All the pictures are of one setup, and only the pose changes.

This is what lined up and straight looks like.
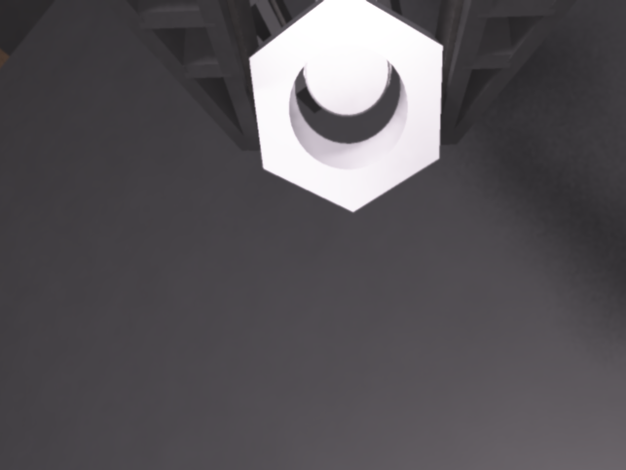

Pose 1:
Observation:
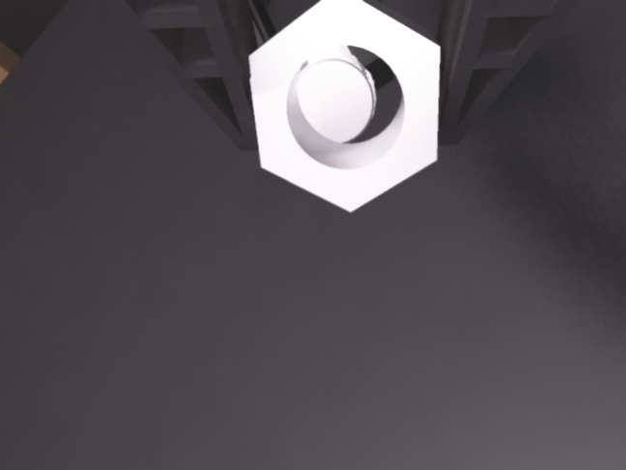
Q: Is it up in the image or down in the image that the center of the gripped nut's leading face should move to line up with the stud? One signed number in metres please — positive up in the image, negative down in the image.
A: -0.007
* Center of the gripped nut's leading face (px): (349,90)
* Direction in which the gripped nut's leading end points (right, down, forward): [0.06, -0.56, 0.83]

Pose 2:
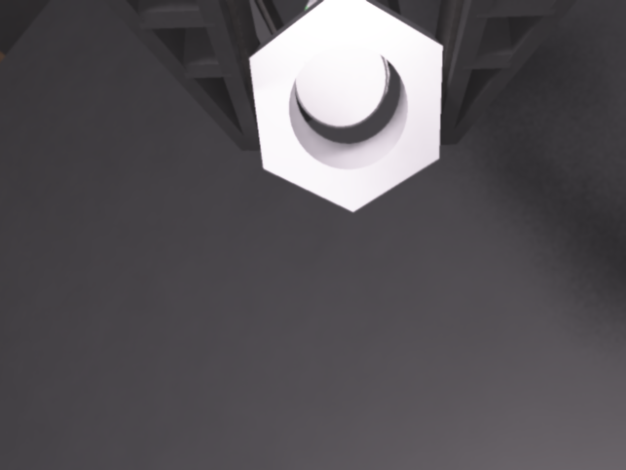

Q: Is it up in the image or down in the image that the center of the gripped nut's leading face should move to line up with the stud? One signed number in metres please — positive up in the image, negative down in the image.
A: 0.001
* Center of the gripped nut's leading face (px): (347,90)
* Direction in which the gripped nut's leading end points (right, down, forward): [0.00, -0.56, 0.83]

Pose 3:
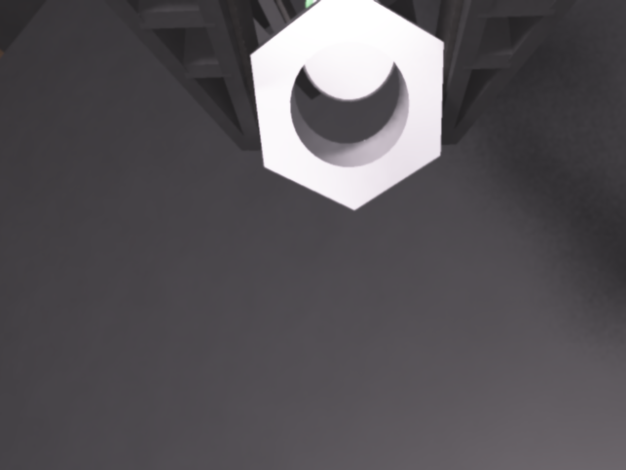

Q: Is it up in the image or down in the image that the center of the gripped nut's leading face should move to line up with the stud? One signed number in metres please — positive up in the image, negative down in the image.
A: 0.007
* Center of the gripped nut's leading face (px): (346,89)
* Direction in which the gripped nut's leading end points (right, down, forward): [-0.02, -0.54, 0.84]

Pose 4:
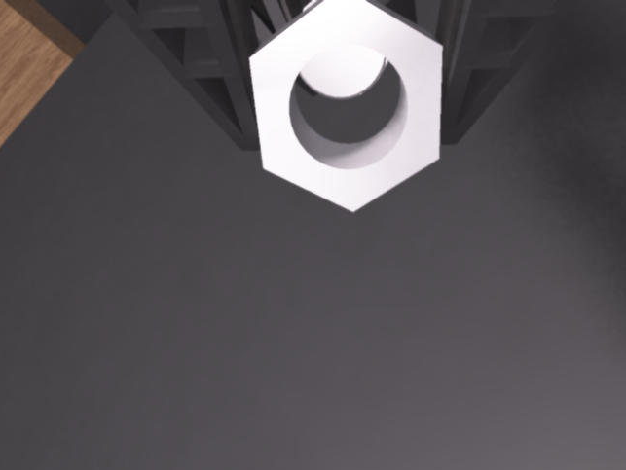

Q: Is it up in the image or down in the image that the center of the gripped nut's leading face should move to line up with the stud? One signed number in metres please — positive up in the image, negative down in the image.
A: 0.007
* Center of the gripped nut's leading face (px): (347,90)
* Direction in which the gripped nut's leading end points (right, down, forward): [0.00, -0.56, 0.83]

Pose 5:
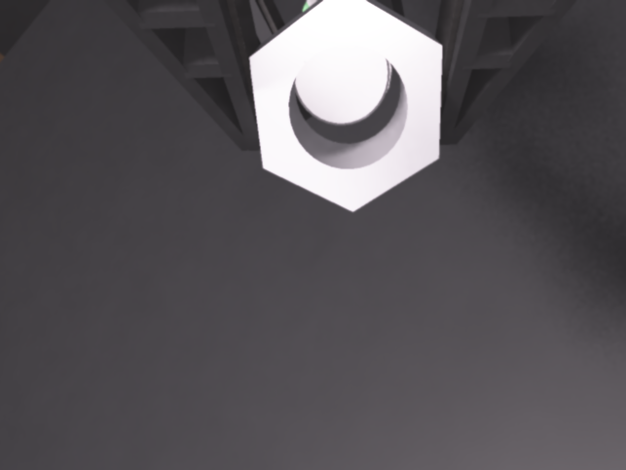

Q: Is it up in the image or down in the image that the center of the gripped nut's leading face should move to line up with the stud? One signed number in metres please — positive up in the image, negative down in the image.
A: 0.003
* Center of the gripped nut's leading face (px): (347,90)
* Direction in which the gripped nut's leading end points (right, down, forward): [0.01, -0.56, 0.83]

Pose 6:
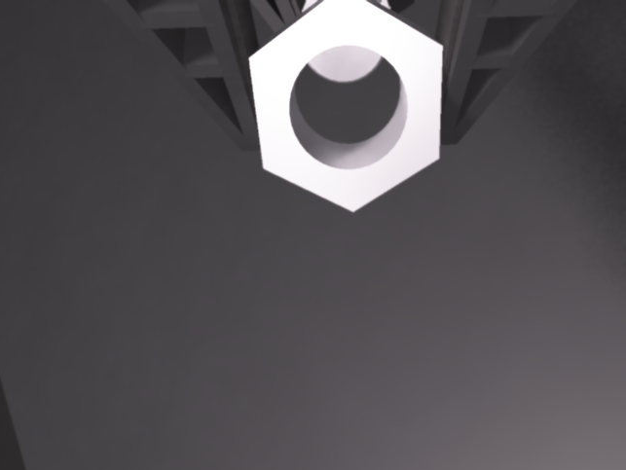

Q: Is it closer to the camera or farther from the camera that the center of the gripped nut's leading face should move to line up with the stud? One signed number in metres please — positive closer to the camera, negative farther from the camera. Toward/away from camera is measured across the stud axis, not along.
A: 0.004
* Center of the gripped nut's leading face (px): (347,90)
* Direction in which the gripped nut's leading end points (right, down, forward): [0.00, -0.56, 0.83]

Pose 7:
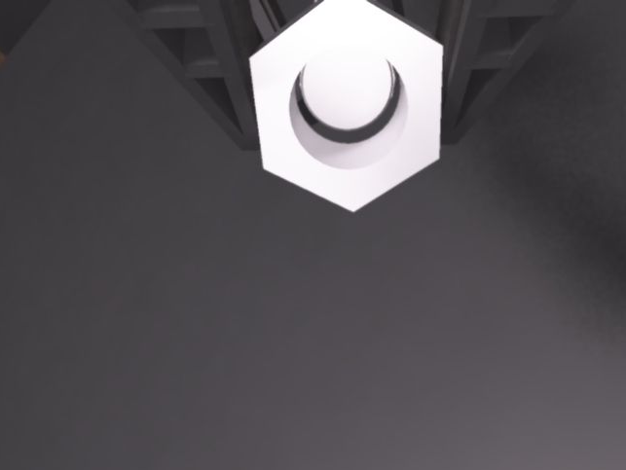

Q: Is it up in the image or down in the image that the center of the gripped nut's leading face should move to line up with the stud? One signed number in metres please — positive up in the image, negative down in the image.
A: 0.000
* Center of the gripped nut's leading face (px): (347,90)
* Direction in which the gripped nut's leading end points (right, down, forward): [0.00, -0.56, 0.83]
